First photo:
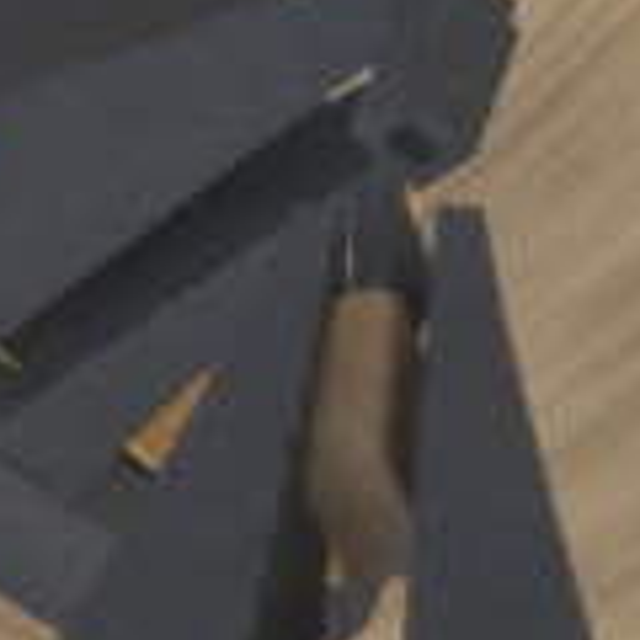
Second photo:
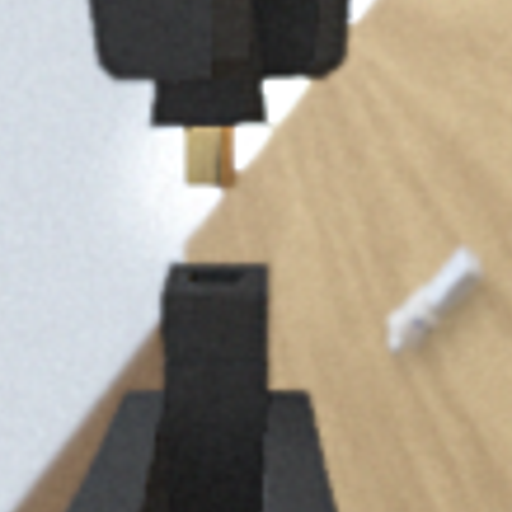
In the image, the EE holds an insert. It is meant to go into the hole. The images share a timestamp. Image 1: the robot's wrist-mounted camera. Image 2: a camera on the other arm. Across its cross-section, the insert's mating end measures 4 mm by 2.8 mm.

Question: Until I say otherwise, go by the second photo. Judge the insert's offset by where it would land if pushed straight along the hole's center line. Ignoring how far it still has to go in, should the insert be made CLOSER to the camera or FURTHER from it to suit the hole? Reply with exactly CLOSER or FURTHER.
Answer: CLOSER
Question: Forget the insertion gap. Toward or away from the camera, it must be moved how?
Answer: Toward the camera
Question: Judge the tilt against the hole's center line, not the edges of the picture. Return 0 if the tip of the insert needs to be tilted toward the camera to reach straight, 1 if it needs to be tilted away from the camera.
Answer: 1
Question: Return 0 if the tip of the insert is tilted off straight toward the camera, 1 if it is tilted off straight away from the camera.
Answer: 0
